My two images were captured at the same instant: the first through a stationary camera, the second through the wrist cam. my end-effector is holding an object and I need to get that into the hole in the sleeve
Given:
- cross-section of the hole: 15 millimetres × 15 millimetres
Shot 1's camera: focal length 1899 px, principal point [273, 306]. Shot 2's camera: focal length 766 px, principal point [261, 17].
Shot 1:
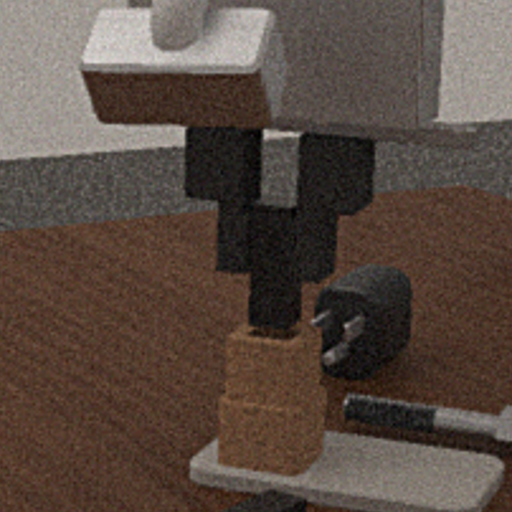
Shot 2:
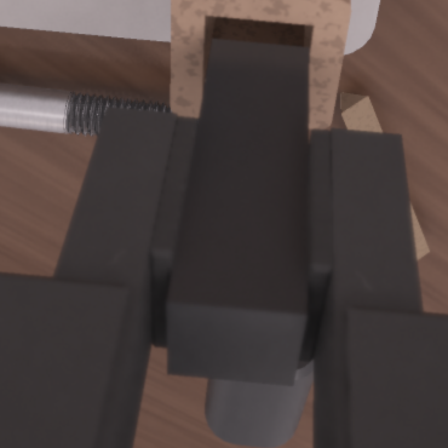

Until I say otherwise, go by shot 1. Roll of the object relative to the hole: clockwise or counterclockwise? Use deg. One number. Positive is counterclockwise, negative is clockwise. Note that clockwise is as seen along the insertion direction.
0

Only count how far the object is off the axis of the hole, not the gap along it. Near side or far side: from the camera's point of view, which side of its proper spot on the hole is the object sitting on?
Far side

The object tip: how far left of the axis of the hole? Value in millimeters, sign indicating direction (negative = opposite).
0

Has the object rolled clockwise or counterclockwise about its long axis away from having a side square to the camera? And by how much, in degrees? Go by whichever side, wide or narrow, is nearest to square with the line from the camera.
Can't tell exactly from this view: probably between 35° clockwise and 6° clockwise. I'd look again from closer, or from another side.

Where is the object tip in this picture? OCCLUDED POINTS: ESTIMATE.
[274, 322]

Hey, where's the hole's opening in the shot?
[275, 332]

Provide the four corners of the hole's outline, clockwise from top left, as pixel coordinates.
[244, 335], [261, 323], [305, 329], [289, 341]

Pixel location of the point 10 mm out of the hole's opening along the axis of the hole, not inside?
[276, 302]

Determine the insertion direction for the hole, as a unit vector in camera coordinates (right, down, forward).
[-0.03, 0.96, 0.27]

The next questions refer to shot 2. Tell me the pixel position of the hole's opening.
[255, 62]

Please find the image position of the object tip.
[257, 79]

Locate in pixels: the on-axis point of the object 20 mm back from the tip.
[247, 191]

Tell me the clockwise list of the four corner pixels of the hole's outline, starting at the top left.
[204, 15], [314, 25], [302, 105], [201, 95]

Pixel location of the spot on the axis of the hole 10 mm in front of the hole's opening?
[250, 111]

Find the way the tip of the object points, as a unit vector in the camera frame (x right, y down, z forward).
[0.06, -0.60, 0.80]

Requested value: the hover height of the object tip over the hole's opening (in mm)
3

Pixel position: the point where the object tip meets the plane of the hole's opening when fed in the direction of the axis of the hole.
[259, 65]

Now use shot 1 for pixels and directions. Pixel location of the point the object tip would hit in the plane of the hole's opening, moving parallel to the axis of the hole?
[274, 331]
